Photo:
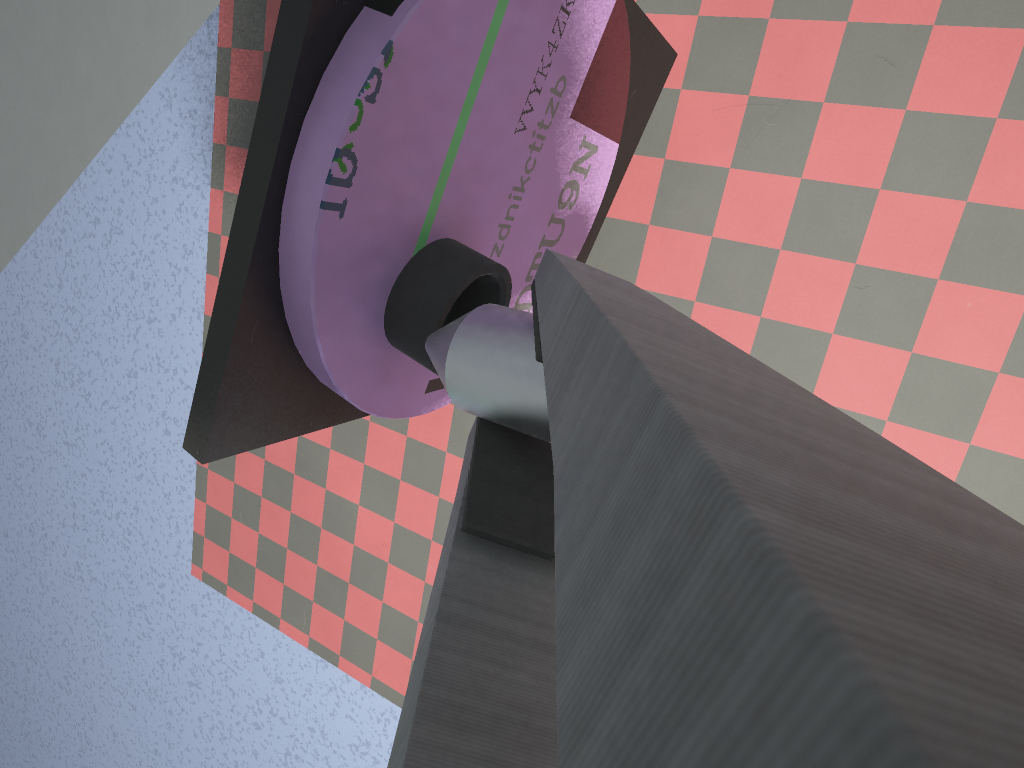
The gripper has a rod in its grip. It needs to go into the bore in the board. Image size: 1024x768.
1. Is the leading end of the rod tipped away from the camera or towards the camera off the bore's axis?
Away

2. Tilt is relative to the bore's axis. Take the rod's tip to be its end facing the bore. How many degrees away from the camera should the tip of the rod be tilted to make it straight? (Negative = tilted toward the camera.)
-12°

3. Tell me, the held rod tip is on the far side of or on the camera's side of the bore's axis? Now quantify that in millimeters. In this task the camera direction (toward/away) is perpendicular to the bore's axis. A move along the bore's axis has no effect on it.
12 mm to the camera's side

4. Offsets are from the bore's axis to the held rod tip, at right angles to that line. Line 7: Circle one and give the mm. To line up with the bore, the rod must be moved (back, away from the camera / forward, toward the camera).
Back, away from the camera, 12 mm

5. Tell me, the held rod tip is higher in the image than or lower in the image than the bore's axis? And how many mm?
8 mm lower

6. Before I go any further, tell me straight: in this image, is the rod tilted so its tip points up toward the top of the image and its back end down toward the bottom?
No

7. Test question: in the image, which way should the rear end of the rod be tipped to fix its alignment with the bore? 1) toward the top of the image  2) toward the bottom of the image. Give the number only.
2

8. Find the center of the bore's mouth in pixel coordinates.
(473, 322)

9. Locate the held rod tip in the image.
(432, 343)

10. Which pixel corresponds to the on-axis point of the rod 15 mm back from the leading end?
(491, 361)

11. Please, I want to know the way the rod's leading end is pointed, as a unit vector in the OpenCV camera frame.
[-0.82, -0.26, 0.52]

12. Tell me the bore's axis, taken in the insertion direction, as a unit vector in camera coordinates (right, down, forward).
[-0.80, -0.49, 0.34]

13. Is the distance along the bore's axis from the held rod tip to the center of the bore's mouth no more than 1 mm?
Yes

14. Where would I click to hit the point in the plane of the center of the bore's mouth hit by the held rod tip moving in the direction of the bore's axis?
(429, 341)

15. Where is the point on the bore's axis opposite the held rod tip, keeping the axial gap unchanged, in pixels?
(476, 324)
